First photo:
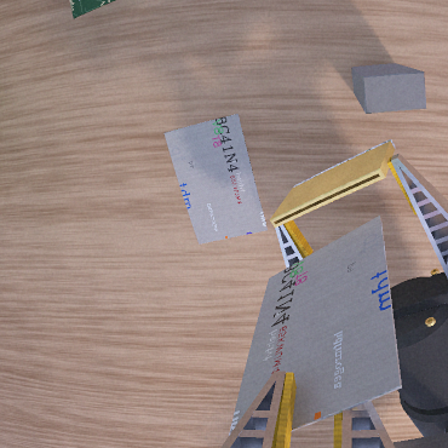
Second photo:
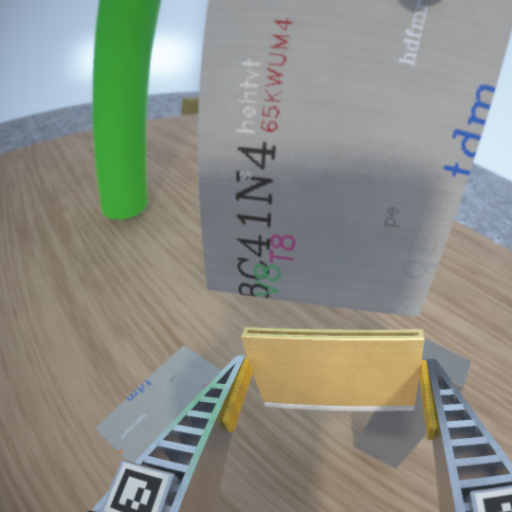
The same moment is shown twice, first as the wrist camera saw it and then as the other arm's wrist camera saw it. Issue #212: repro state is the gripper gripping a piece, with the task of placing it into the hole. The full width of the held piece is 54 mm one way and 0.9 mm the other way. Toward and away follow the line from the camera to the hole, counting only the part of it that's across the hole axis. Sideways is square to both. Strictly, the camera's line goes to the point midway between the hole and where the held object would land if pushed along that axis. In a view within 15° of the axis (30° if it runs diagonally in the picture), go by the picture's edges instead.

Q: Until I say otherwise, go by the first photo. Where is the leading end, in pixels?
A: (322, 248)

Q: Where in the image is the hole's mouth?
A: (323, 200)

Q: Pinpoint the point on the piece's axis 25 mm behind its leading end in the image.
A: (317, 284)

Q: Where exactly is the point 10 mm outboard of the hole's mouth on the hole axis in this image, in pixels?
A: (317, 211)

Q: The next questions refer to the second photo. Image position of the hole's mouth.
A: (330, 333)

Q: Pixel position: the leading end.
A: (312, 303)

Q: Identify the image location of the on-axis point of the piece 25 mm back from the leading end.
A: (324, 212)

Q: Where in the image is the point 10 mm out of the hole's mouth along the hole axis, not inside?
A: (327, 308)

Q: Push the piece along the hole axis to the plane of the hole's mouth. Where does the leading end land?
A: (320, 361)

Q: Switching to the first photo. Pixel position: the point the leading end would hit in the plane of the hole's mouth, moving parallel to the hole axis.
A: (334, 223)

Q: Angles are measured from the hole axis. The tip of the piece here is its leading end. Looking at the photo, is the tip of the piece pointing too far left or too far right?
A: It's pointing too far left.

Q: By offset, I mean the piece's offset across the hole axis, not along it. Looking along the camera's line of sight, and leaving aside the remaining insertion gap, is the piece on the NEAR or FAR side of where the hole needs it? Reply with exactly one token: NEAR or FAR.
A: FAR

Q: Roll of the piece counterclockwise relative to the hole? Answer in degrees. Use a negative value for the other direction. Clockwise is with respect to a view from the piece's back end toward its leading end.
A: 2.6

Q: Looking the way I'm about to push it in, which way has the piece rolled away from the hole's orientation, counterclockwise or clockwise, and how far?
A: Counterclockwise, 2.6°.

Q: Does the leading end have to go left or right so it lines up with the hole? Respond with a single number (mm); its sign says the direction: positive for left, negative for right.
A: 9

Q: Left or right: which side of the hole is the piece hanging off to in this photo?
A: right

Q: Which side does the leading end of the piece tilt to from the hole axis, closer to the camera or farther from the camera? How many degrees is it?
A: 7.5° farther

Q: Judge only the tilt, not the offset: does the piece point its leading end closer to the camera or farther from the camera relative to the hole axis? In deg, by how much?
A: 7.5° farther

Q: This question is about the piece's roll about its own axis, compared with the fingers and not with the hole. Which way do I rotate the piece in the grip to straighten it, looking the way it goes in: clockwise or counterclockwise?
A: clockwise

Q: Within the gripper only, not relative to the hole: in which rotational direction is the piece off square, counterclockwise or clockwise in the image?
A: Counterclockwise
